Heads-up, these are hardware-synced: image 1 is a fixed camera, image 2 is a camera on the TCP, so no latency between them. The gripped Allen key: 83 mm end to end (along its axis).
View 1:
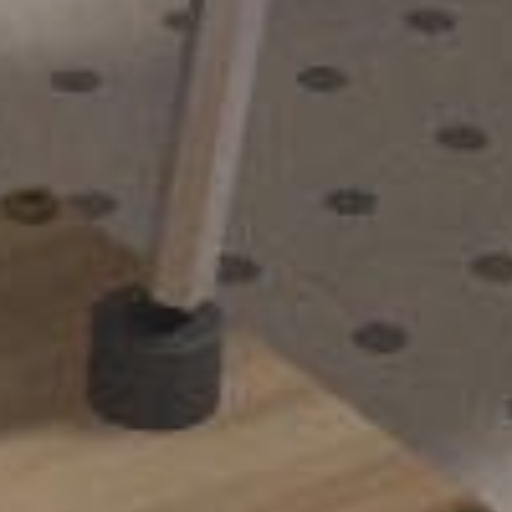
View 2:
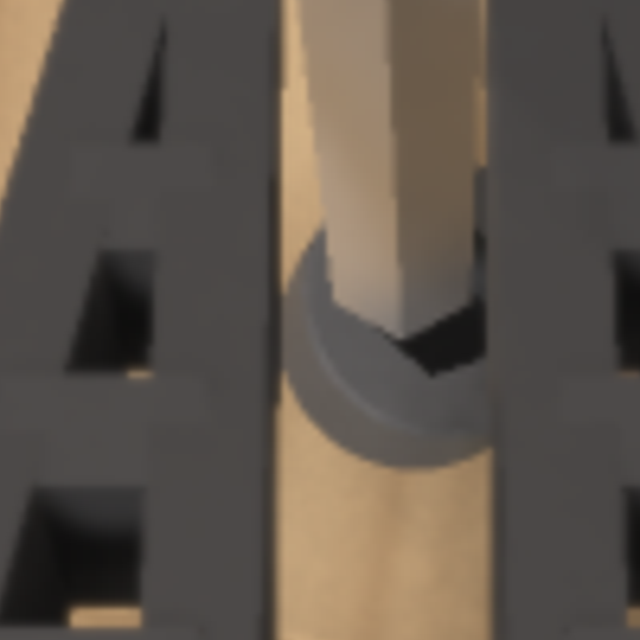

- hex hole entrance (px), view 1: [157, 315]
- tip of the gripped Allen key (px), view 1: [176, 290]
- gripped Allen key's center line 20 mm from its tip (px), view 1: [202, 146]
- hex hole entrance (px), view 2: [445, 295]
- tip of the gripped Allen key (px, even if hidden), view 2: [402, 266]
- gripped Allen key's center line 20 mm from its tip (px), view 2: [397, 151]
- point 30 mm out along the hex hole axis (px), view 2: [564, 152]
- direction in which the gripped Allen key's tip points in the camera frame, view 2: [0.02, 0.34, 0.94]
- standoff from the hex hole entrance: 4.7 mm
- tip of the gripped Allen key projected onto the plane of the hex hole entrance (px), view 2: [388, 285]
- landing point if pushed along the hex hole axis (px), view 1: [174, 327]

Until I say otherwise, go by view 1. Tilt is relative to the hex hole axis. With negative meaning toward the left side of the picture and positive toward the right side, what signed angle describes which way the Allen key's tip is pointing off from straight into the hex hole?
-6°

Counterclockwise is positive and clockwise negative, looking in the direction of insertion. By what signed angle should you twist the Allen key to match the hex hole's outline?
-10°

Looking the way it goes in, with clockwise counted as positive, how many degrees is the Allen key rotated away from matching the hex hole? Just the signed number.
-10

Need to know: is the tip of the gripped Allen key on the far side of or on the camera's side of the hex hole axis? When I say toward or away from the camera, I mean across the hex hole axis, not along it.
camera's side

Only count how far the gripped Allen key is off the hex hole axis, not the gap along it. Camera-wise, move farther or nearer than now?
Farther

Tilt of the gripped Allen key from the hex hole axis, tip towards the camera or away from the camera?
away

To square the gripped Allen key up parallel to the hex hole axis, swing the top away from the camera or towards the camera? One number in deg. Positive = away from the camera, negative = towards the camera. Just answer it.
8

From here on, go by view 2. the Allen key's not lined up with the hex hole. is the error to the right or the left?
to the left

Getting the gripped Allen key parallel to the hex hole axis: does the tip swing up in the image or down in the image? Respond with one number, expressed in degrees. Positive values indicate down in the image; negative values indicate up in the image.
-2

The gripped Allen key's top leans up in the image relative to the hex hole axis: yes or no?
yes
